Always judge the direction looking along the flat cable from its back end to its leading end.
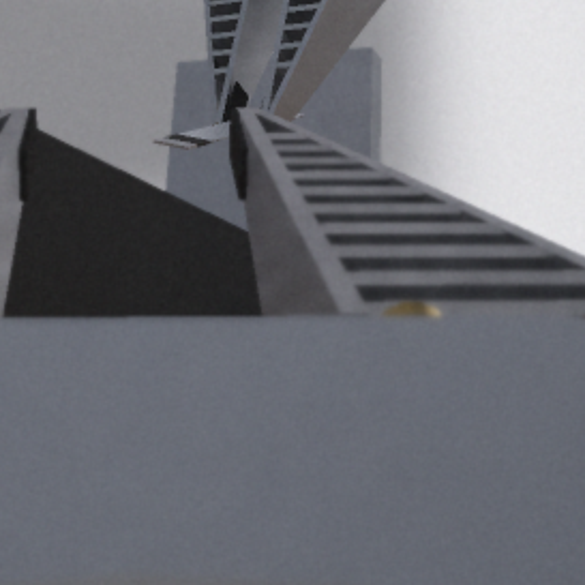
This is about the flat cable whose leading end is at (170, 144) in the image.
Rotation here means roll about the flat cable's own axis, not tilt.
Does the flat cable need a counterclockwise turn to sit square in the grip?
No

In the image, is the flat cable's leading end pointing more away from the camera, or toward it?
Toward
